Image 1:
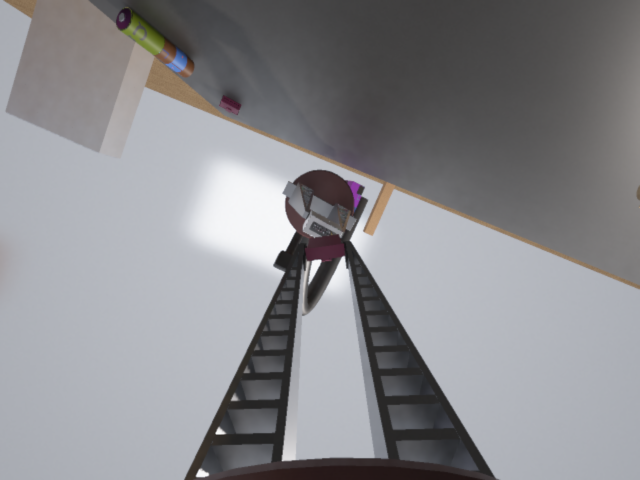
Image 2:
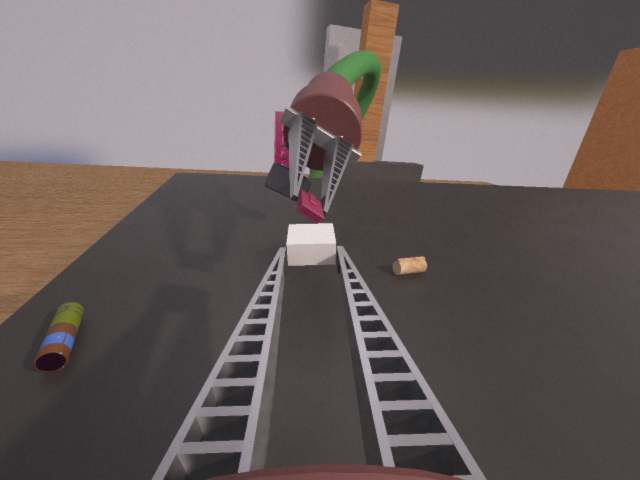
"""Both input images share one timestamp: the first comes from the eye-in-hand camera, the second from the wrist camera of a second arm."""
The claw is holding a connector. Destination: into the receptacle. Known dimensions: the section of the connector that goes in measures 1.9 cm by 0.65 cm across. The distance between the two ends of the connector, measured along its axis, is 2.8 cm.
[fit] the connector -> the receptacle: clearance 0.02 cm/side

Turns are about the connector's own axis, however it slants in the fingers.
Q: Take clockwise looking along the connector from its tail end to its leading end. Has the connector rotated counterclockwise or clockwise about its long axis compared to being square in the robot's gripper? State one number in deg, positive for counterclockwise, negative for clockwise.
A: 5
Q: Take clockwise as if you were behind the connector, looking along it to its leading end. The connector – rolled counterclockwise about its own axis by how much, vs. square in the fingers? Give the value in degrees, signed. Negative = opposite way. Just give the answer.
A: 5
